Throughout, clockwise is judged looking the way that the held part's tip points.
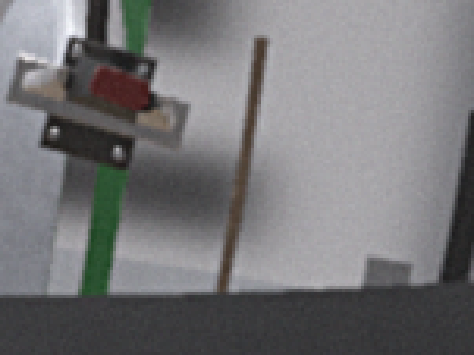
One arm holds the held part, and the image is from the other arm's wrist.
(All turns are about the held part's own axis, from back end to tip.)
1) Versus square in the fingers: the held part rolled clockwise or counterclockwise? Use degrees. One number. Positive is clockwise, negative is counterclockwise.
-4
